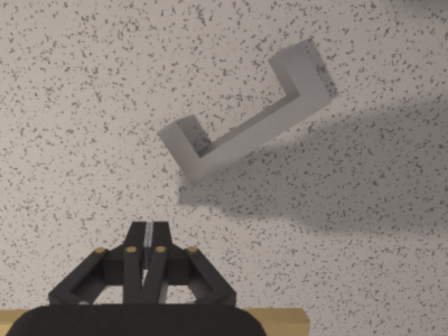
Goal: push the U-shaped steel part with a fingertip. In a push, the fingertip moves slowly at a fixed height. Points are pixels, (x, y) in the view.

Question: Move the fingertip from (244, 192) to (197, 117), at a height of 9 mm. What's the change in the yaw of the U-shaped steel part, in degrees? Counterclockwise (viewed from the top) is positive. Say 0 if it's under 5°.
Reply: -38
